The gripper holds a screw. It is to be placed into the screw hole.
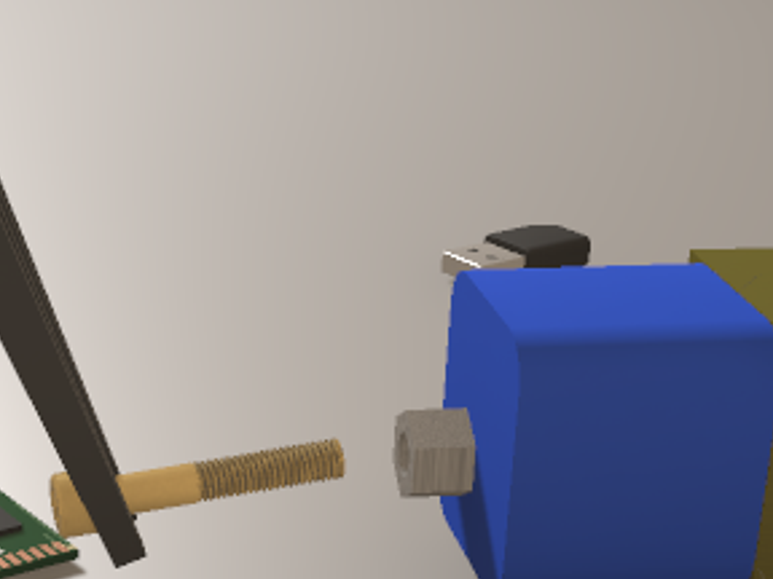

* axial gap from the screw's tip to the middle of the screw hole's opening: 9.4 mm
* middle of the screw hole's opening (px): [403, 454]

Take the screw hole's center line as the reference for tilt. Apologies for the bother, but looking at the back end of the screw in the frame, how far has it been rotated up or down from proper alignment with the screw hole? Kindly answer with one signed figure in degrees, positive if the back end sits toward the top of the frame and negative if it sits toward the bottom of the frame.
-7°
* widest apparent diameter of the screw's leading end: 40 px
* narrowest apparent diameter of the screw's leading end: 10 px
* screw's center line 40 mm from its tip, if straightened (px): [59, 468]

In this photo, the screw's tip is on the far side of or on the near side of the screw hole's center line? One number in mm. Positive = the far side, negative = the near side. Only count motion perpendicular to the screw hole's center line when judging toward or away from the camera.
-0.1
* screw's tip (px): [339, 457]
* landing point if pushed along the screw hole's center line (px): [403, 455]
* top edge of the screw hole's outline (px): [402, 431]
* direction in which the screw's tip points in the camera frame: [0.98, -0.17, 0.14]
